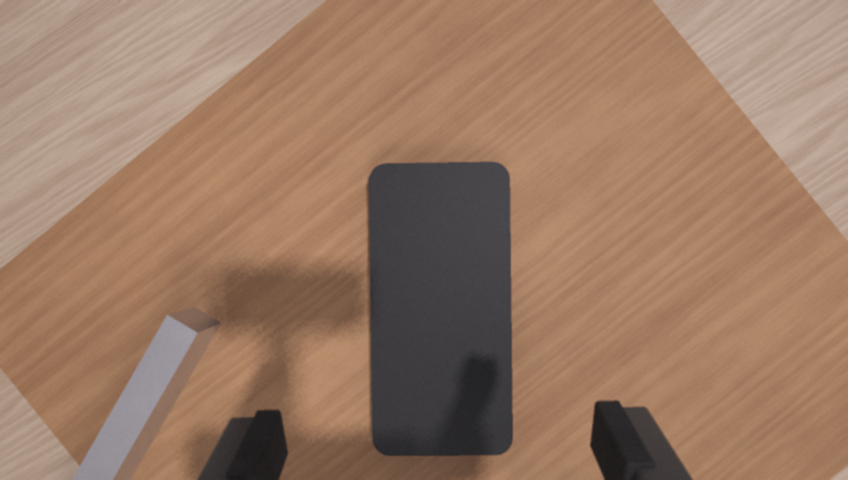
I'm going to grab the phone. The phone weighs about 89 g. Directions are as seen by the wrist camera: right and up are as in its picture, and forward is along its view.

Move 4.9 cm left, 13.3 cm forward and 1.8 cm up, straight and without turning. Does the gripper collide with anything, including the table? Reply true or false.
true

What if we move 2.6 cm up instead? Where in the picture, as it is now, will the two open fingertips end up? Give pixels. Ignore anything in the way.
[285, 342] and [591, 333]

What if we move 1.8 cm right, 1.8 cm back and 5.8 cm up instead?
[334, 233] and [687, 221]

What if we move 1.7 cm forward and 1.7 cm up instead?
[300, 359] and [573, 351]
